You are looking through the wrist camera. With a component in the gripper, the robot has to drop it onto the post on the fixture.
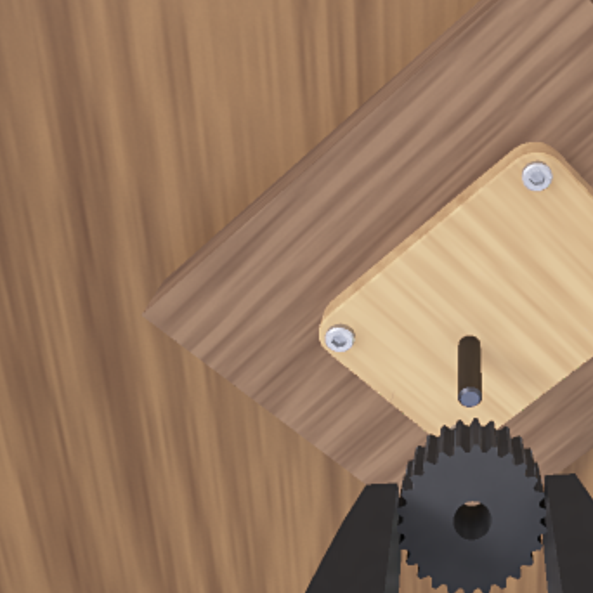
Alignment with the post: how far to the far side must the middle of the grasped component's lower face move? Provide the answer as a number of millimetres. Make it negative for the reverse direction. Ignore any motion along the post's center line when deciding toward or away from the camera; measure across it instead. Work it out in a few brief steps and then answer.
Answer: Leading end at (472, 487), post at (470, 399)
Gap along the axis ≈ 20.2 mm
Pushed straight on, it lands at (471, 413)
Its miss has a component of 14.0 px to the far side
Scale that way ≈ 3.89 px/mm
Offset = 14.0 / 3.89 = 3.6 mm
Answer: -3.6
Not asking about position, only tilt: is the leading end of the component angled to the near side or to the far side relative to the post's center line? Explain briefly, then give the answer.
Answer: If it were straight, the component would be seen about 45° from end-on
It's seen about 23° from end-on
Its rear end leans 45 - 23 = 22° to the near side, so its leading end points to the far side
Answer: far side
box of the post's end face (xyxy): [460, 391, 479, 406]
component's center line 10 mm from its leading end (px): (472, 512)
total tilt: 22 degrees
